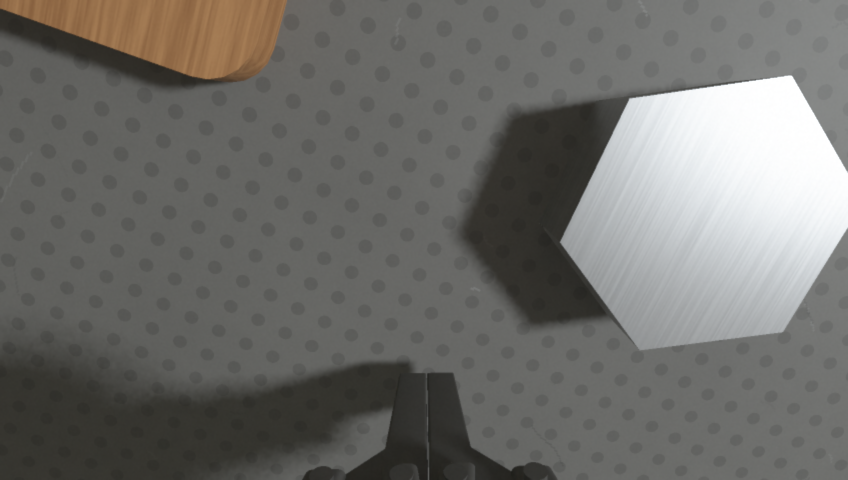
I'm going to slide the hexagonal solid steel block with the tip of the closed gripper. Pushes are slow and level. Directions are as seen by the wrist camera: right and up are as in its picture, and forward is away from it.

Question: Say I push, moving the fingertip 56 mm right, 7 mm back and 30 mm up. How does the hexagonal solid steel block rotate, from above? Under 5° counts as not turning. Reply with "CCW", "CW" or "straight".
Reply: CCW

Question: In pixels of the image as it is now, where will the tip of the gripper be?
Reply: [649, 282]
